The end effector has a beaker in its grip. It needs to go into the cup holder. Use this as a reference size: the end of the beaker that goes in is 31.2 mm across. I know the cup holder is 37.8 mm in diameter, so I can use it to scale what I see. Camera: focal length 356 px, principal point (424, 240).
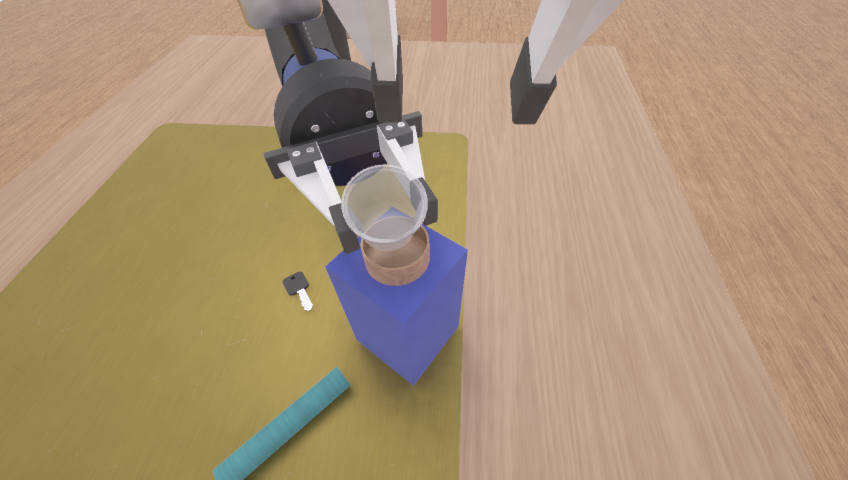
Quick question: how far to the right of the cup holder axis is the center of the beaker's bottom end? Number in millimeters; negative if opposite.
-3

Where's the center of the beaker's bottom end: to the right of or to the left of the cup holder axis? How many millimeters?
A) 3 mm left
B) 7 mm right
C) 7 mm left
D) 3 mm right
A

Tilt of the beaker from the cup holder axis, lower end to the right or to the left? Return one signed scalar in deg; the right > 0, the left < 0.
-1

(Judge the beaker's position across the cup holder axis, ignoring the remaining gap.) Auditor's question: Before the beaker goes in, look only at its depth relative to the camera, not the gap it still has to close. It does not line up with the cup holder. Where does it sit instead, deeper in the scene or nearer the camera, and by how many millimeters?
Deeper in the scene, 3 mm

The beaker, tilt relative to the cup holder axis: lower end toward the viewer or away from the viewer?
away

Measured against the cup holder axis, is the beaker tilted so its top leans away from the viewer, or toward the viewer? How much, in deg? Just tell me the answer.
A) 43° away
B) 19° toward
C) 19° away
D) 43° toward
B
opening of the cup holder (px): (394, 241)
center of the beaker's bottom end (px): (387, 224)
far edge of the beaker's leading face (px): (384, 200)
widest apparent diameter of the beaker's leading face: 55 px
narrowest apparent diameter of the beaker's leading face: 51 px
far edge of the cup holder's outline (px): (391, 217)
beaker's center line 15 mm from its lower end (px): (386, 214)
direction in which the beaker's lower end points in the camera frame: [-0.05, 0.34, 0.94]
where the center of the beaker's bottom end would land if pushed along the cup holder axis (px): (389, 237)
